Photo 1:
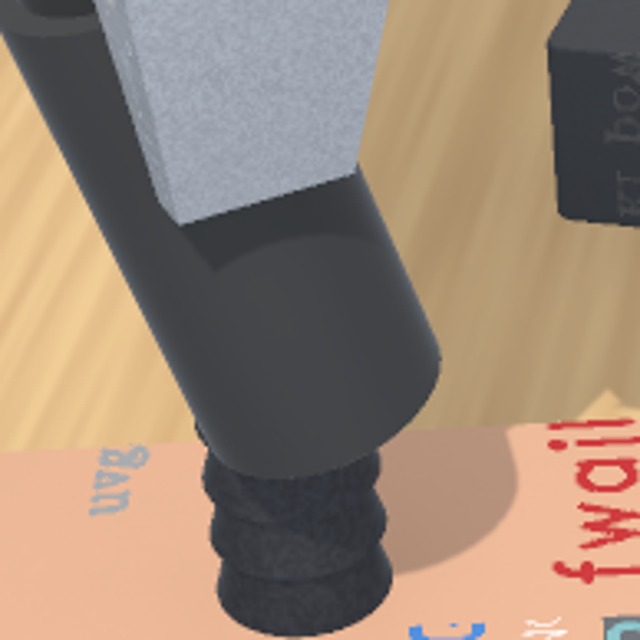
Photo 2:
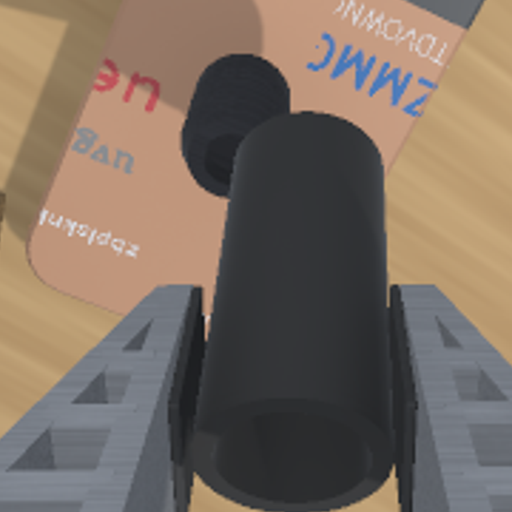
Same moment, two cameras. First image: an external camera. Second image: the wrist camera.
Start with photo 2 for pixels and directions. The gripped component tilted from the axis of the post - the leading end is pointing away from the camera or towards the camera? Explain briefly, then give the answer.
If it were straight, the gripped component would be seen about 25° from end-on
It's seen about 41° from end-on
Its rear end leans 41 - 25 = 16° away from the camera, so its leading end points towards the camera
Answer: towards
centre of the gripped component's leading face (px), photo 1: (323,394)
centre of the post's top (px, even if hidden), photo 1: (278,358)
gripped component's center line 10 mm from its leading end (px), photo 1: (280,303)
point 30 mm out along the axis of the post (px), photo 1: (242,51)
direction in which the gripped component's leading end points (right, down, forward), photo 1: [0.35, 0.77, 0.53]
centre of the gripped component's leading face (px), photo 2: (308,169)
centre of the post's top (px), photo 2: (231,159)
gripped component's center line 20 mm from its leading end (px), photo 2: (302,276)
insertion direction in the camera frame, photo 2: [-0.03, -0.39, 0.92]
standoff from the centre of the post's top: 2.9 mm
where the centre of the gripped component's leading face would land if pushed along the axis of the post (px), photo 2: (309,161)
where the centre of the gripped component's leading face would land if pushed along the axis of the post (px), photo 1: (326,422)
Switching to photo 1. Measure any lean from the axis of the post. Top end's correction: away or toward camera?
away
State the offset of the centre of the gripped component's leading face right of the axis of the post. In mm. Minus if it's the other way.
3.4
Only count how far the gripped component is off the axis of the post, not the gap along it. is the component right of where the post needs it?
yes
